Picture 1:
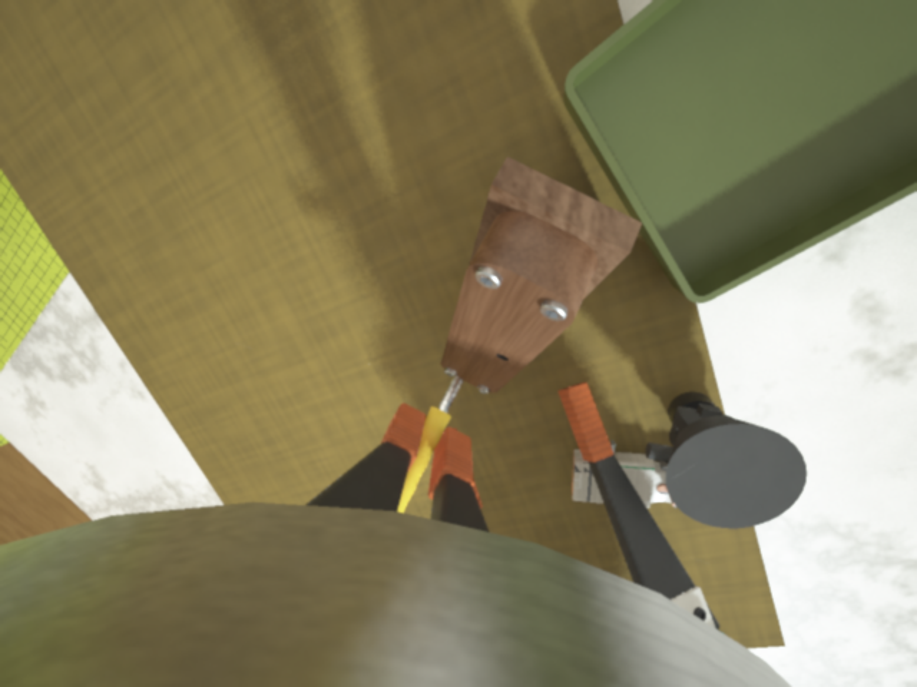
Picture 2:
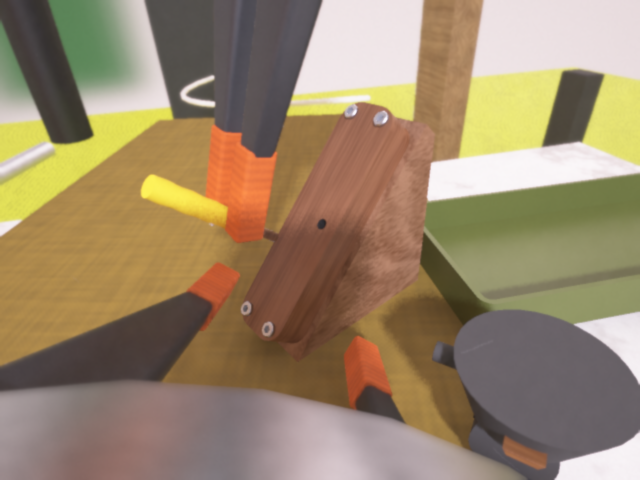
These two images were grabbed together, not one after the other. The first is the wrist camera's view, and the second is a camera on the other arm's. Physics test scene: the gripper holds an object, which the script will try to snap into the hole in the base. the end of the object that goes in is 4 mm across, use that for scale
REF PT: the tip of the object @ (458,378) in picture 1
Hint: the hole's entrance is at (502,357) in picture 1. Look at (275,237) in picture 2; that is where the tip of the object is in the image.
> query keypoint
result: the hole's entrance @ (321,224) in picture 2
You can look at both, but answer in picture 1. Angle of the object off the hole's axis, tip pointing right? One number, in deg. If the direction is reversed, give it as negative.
0

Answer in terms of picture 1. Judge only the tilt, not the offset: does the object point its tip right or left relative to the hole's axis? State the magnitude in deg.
0°

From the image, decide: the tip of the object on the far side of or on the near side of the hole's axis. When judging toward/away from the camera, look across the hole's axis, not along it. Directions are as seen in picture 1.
Far side

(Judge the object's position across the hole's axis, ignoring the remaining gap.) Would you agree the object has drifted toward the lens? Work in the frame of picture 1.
No

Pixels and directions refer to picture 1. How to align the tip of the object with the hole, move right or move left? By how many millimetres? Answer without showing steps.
10.3 mm right

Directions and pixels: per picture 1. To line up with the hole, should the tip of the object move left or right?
Right

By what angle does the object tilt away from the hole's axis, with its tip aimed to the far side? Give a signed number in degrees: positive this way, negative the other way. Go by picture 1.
0
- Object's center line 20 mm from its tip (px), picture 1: (432,429)
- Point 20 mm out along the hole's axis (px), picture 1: (476,411)
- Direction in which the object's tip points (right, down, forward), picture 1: [0.44, -0.85, 0.30]
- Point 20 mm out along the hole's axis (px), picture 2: (288,207)
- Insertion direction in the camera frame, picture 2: [0.60, 0.27, 0.75]
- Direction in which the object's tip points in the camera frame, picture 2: [0.60, 0.27, 0.75]
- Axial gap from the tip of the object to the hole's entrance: 9.8 mm
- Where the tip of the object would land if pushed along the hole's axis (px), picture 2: (291,243)
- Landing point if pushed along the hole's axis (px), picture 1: (470,354)

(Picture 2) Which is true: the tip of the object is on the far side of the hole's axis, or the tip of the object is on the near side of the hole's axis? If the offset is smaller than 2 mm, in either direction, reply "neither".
Far side

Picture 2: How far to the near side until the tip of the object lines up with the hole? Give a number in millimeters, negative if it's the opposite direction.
11.0

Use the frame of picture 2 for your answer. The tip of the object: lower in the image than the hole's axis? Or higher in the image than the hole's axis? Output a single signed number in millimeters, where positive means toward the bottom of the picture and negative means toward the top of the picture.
12.2

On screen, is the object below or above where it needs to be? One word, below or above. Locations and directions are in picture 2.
below
